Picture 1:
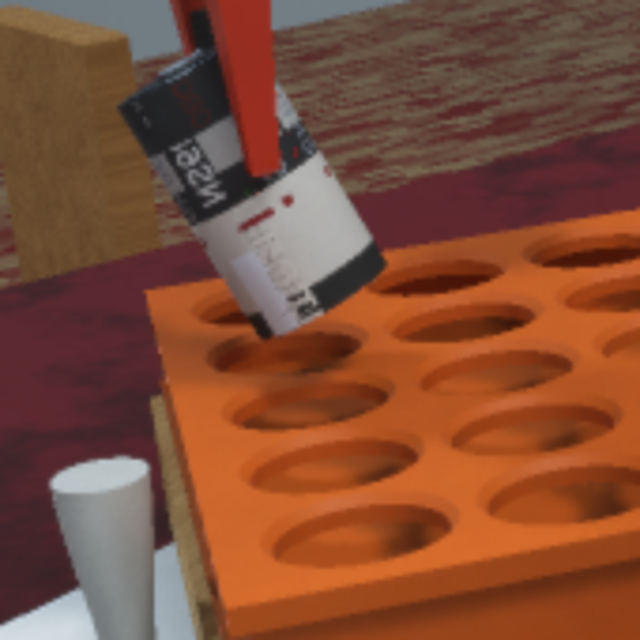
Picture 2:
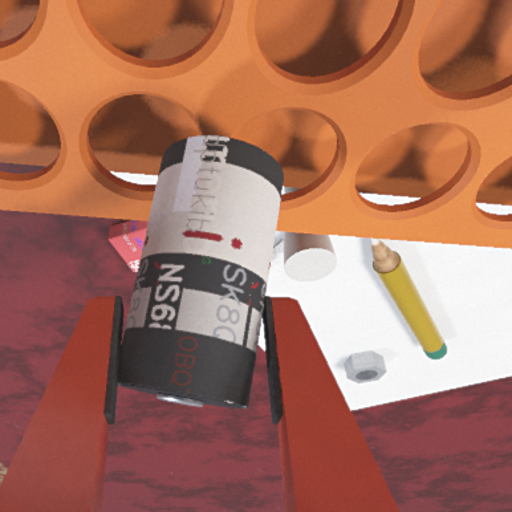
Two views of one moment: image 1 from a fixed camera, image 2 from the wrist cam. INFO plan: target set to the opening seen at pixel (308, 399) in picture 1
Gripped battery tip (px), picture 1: (324, 302)
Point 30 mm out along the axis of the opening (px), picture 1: (289, 269)
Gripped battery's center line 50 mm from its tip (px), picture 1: (207, 111)
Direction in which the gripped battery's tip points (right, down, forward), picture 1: [0.49, 0.85, 0.20]
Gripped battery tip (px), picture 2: (222, 171)
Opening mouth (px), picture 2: (281, 164)
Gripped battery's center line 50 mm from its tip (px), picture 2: (188, 352)
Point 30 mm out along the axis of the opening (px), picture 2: (293, 237)
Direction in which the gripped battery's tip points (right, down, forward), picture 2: [0.18, -0.96, 0.21]
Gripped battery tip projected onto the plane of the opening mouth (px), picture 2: (220, 135)
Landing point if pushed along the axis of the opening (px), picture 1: (333, 367)
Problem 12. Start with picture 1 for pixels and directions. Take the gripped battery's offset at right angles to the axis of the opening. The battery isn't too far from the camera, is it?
Yes, it is.
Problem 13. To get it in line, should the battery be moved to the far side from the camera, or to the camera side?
To the camera side, 20.8 mm.
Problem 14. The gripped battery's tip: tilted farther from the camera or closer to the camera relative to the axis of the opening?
Closer
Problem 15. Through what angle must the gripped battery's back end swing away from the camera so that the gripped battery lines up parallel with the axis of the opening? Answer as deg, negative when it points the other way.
-7
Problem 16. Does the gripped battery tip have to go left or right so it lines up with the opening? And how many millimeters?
Left, 6.5 mm
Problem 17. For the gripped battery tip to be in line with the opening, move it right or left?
Left
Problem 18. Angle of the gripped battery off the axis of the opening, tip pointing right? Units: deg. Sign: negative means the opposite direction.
23
